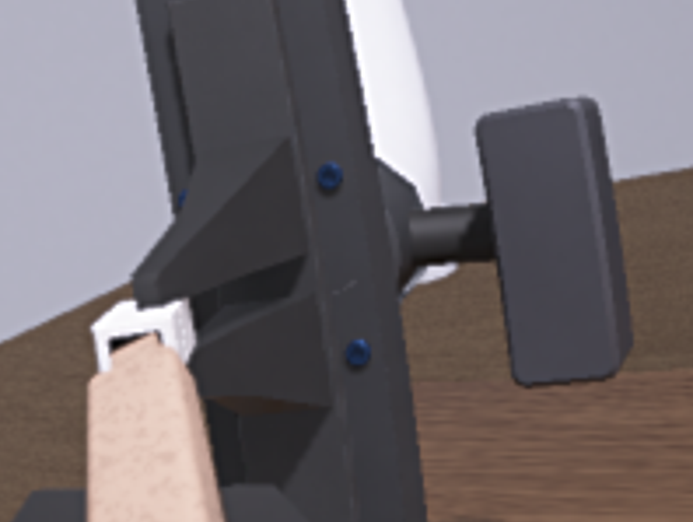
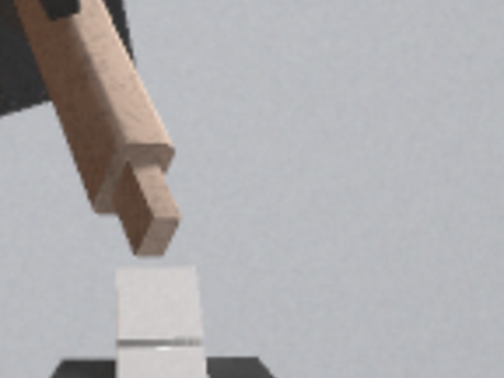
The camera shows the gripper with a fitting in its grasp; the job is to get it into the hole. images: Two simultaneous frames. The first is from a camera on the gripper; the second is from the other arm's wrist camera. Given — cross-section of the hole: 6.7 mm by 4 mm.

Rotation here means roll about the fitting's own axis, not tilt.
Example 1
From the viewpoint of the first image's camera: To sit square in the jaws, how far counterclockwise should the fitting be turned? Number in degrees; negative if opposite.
-28
